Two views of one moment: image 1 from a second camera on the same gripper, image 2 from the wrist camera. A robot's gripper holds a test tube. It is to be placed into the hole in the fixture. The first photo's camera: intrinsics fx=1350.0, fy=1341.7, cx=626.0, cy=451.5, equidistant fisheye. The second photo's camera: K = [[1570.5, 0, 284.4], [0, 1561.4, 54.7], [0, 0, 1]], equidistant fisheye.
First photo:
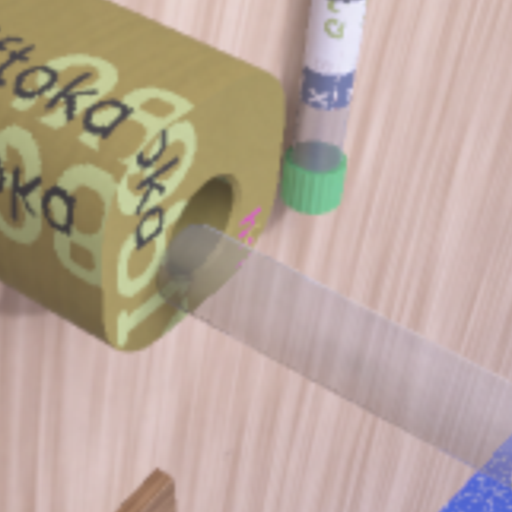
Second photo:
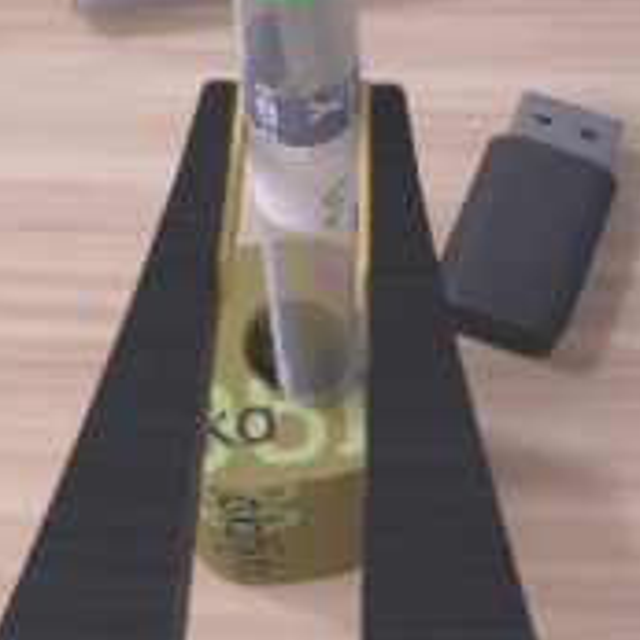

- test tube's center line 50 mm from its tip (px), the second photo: (308, 197)
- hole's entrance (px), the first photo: (204, 228)
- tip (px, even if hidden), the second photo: (318, 373)
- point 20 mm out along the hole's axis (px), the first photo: (329, 293)
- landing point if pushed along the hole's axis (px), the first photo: (179, 259)
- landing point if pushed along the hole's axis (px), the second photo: (318, 374)
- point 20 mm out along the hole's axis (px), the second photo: (294, 279)
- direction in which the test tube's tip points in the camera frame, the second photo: [0.04, 0.56, 0.83]
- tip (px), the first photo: (181, 260)

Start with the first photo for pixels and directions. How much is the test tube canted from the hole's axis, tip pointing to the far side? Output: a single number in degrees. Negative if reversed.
1
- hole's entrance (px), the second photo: (298, 343)

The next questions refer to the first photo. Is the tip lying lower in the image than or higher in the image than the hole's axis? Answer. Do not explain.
lower

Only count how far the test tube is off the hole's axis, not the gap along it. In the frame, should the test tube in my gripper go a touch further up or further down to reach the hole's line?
up

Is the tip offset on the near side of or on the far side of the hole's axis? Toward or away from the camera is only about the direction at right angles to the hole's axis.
near side

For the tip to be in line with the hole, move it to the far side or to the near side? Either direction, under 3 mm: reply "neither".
neither
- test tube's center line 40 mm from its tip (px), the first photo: (444, 399)
